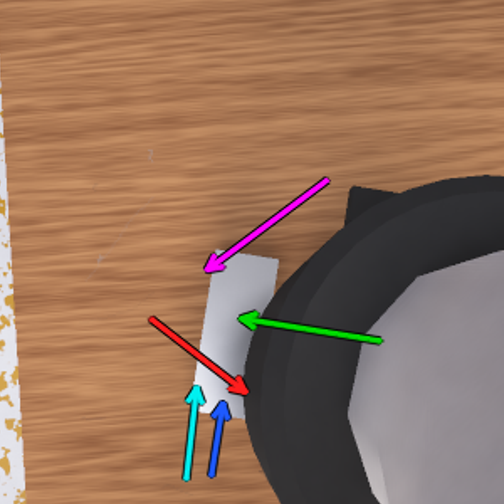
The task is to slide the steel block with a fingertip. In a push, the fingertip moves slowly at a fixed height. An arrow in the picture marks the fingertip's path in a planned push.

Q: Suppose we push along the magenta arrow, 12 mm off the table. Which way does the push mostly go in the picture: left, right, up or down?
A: left

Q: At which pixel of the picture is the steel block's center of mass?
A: (233, 335)

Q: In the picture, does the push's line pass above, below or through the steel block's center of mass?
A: Above it

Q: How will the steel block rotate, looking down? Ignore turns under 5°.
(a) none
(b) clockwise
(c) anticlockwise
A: c
